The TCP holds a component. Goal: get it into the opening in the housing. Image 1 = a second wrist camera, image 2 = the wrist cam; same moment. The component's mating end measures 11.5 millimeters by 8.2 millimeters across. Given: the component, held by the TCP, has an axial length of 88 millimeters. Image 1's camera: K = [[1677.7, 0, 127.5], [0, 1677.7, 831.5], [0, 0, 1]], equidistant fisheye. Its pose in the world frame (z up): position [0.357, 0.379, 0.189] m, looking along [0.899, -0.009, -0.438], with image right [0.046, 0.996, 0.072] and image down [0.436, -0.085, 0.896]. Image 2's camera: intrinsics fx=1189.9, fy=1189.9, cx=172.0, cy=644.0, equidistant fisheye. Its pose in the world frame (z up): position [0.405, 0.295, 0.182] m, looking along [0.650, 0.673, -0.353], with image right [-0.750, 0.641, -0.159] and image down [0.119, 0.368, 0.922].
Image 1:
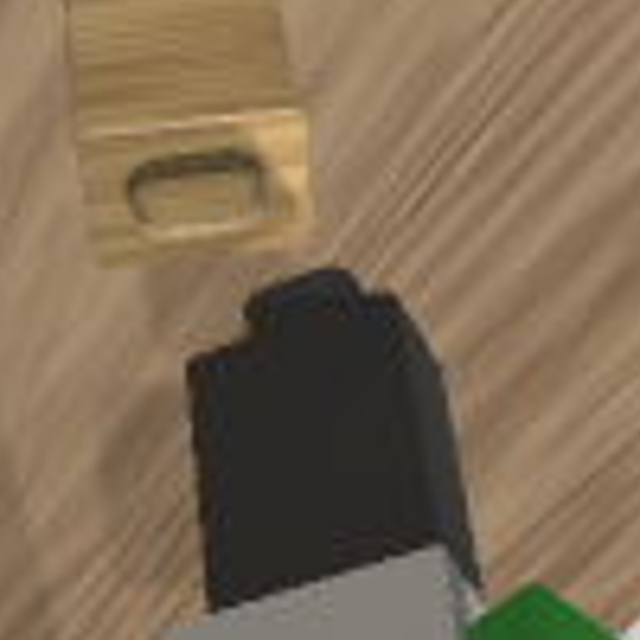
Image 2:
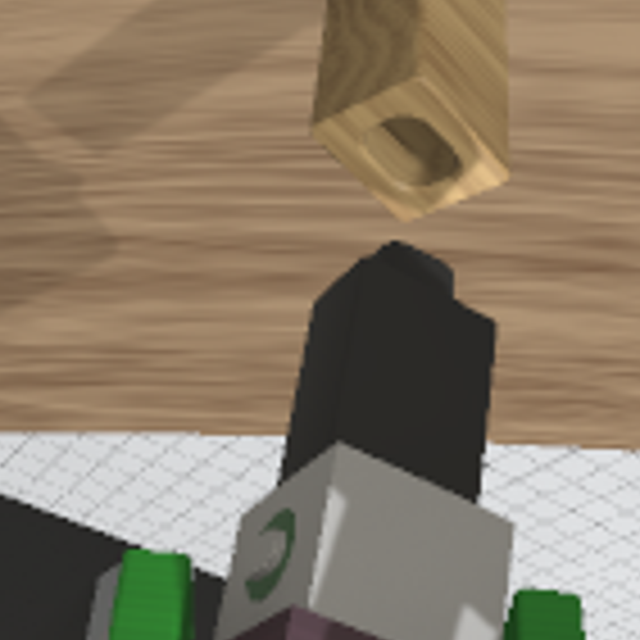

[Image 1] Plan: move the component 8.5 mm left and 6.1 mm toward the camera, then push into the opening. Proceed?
Not yet. Swing the component's tail end 3° toward the camera, pivoting on its tip. Twist it 22° clockwise, as seen from its tail end. Then make that move, and guide it straight in.
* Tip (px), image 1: [305, 301]
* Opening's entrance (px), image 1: [197, 193]
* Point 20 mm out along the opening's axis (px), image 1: [219, 342]
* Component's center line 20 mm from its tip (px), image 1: [330, 470]
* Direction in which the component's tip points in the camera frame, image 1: [-0.05, -0.92, 0.39]
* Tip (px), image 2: [411, 267]
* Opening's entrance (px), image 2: [411, 155]
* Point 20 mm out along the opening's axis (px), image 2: [403, 268]
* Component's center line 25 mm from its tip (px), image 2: [388, 422]
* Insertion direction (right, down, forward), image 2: [0.16, -0.92, 0.35]
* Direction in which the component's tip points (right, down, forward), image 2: [0.21, -0.92, 0.33]
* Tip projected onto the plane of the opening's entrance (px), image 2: [415, 208]
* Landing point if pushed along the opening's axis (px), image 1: [290, 223]

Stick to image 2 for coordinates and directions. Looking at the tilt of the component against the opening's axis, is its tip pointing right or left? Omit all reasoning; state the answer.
Right

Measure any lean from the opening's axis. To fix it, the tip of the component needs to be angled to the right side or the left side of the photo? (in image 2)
It needs to be angled to the left side.

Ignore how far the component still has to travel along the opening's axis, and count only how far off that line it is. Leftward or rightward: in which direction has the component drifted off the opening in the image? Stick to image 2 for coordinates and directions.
Rightward

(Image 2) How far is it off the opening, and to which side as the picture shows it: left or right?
1.0 mm to the right
